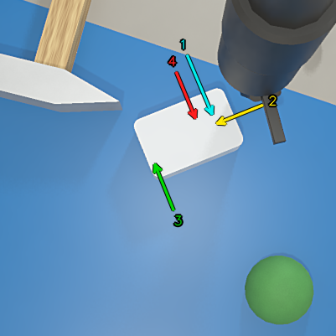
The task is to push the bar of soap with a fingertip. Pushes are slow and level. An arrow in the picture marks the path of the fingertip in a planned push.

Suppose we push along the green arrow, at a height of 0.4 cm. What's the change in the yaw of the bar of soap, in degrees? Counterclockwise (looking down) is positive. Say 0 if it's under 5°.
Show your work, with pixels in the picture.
The push goes from (173, 209) to (155, 164).
In the picture, it goes mostly up.
The center of mass is at (188, 135).
The push's line passes left of the center of mass.
Pushing up, left of the center of mass, turns it clockwise.
Answer: -23
